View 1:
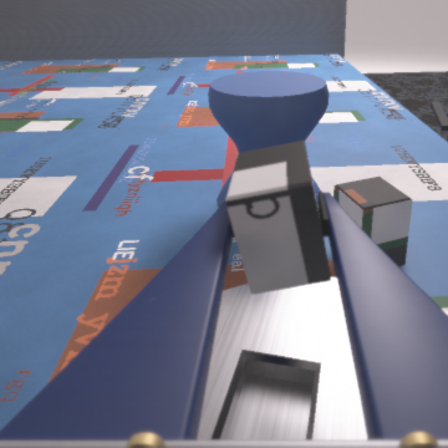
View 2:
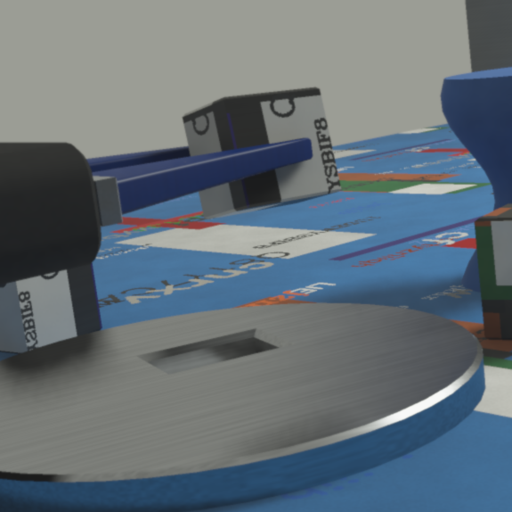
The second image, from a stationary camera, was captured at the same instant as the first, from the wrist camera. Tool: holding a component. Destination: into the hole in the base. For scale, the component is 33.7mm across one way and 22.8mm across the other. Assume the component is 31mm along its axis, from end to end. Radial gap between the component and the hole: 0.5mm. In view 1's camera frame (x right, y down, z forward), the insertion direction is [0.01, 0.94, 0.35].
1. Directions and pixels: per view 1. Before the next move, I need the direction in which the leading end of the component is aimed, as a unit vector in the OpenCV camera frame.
[0.21, 0.93, 0.32]
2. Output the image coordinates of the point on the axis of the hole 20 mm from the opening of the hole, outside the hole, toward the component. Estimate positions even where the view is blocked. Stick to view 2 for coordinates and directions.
(206, 282)
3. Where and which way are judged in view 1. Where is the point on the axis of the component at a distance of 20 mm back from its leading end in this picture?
(277, 199)
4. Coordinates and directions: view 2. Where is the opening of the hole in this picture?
(215, 350)
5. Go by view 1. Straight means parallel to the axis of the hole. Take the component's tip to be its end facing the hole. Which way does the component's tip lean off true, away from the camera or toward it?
Toward
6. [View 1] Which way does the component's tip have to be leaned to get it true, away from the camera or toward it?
Away
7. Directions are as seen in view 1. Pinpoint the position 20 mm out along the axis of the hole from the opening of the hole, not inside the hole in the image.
(267, 357)
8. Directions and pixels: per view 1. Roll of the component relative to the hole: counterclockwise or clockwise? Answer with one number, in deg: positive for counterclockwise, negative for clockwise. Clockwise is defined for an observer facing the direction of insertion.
+11
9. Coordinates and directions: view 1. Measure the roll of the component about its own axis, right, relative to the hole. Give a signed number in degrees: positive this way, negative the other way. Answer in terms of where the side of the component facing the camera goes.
+11
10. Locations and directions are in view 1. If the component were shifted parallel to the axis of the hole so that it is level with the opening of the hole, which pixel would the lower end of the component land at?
(290, 348)
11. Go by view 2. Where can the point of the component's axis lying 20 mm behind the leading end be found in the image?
(258, 138)
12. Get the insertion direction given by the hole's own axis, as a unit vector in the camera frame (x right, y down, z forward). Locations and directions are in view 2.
[0.11, 0.98, 0.19]
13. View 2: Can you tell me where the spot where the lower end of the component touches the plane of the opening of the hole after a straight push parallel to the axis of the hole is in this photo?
(289, 334)
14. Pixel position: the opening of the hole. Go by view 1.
(268, 407)
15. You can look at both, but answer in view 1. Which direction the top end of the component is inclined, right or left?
It is inclined to the left.
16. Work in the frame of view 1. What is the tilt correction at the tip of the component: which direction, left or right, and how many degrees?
Left, 11°
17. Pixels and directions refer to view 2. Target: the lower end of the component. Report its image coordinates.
(273, 205)
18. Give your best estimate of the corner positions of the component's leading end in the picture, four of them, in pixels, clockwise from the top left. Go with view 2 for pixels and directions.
(208, 219), (248, 208), (338, 191), (296, 203)
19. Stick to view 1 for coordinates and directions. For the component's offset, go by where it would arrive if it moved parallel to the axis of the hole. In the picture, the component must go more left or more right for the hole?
More left
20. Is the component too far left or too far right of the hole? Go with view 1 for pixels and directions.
right
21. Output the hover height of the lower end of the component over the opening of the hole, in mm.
38.8
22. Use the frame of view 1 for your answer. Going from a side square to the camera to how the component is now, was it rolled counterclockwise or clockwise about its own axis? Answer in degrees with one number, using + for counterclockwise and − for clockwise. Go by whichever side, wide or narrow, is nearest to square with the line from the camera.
-6
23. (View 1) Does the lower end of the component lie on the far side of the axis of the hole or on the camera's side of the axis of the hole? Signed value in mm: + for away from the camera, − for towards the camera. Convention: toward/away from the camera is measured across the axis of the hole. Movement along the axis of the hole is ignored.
+21.9
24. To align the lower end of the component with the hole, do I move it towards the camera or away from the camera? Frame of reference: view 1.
Towards
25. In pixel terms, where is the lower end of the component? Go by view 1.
(290, 254)
